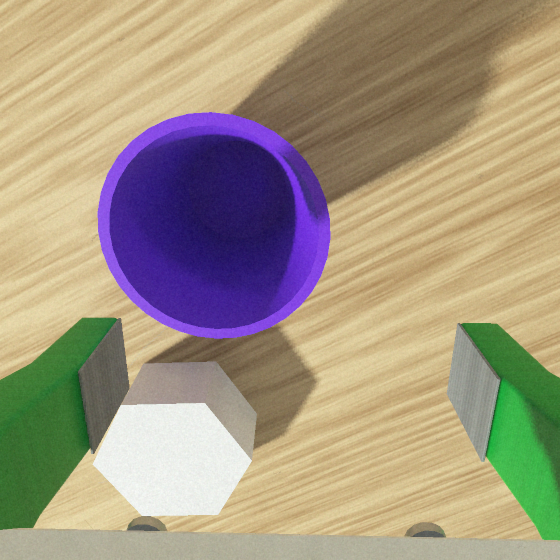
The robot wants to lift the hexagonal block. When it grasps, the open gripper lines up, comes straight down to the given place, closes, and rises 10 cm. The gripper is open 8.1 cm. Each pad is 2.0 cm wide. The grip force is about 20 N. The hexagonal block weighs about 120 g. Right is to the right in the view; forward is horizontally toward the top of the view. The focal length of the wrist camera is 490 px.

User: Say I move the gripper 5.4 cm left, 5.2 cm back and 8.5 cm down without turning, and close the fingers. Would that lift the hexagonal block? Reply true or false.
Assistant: false

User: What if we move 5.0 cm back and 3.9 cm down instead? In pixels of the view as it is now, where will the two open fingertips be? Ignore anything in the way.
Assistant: (175, 420) and (400, 424)

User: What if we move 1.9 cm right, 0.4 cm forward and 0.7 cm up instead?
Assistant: (193, 354) and (546, 360)

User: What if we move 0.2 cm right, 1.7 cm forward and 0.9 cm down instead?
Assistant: (135, 276) and (455, 280)

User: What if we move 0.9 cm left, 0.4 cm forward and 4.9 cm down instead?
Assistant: (144, 272) and (383, 275)

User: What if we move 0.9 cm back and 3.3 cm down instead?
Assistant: (161, 326) and (416, 330)

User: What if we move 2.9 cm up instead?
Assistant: (78, 429) and (498, 437)
